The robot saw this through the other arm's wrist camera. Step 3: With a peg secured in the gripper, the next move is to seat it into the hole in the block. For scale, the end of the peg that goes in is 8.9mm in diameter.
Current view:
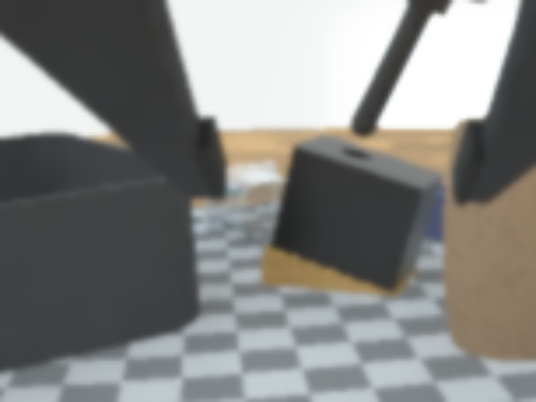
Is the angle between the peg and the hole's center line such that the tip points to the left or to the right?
Left
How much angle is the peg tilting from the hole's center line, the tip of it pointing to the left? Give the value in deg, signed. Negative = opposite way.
11
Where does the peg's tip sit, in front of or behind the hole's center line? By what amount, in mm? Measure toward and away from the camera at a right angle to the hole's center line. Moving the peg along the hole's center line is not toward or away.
Can't tell exactly from this view: probably between 8 mm in front and 10 mm behind. A closer look or another angle would help.
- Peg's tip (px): [357, 135]
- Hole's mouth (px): [357, 154]
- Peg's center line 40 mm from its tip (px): [416, 16]
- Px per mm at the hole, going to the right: 3.3
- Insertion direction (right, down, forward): [-0.24, 0.90, 0.35]
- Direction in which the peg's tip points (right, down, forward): [-0.43, 0.85, 0.32]
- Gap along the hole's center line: 6 mm
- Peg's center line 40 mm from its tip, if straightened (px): [391, 7]
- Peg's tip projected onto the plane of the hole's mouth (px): [352, 154]
